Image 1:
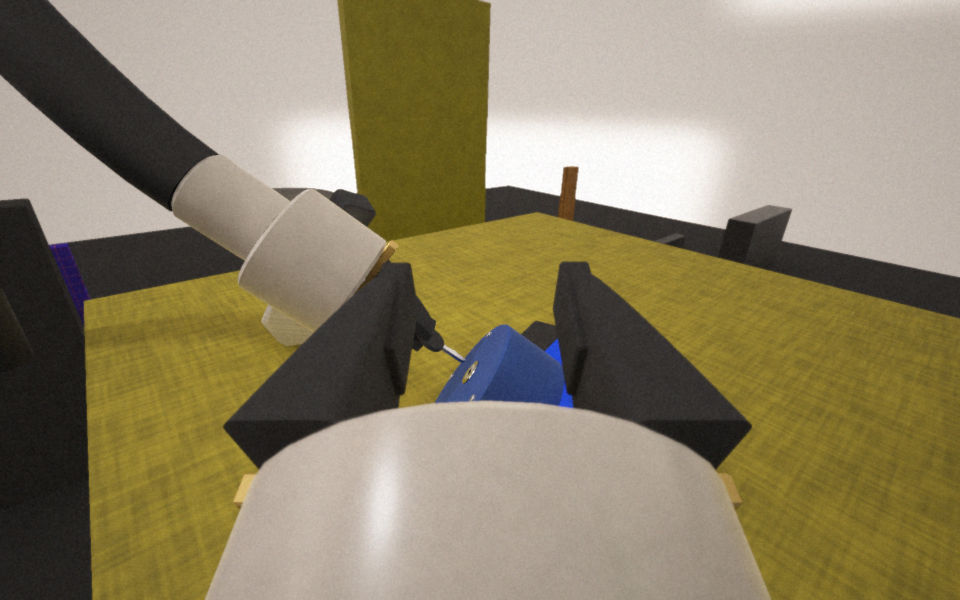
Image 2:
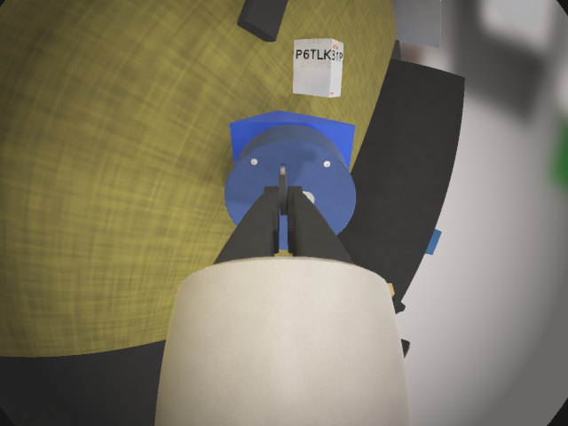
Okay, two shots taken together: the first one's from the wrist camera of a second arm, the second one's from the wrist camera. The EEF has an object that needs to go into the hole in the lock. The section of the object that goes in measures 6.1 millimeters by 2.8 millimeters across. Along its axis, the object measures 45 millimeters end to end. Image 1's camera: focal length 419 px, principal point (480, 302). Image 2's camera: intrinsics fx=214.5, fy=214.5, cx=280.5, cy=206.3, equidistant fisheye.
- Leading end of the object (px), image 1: (464, 361)
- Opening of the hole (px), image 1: (469, 371)
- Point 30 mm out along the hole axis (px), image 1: (434, 347)
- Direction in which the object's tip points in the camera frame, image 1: [0.77, 0.56, 0.29]
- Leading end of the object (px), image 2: (283, 164)
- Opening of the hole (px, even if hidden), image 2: (302, 201)
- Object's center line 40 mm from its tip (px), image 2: (283, 203)
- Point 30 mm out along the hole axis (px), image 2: (303, 226)
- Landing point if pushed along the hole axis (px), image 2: (283, 163)
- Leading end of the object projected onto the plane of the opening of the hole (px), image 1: (465, 361)
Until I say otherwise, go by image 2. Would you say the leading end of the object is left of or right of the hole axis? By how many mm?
Left, 15.7 mm
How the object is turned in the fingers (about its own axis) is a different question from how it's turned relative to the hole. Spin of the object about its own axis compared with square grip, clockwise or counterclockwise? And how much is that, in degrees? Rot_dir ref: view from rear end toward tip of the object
Can't tell exactly from this view: somewhere between 17 deg clockwise and 20 deg counterclockwise. A closer look or another angle would help.
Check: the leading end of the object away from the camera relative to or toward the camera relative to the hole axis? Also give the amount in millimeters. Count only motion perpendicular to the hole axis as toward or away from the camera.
Toward, 31.5 mm
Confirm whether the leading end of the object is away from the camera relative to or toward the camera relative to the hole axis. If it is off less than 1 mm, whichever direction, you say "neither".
Toward
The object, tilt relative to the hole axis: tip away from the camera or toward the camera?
Toward
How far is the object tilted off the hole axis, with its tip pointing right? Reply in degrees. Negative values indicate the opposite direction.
-4
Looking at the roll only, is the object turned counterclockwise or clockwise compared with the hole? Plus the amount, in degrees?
Unclear from this view: somewhere between 20 deg clockwise and 17 deg counterclockwise. A closer look or another angle would help.
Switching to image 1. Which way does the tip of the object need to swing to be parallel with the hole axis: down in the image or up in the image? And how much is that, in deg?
Down, 1 deg
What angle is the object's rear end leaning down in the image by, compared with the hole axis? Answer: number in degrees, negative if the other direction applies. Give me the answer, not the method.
1
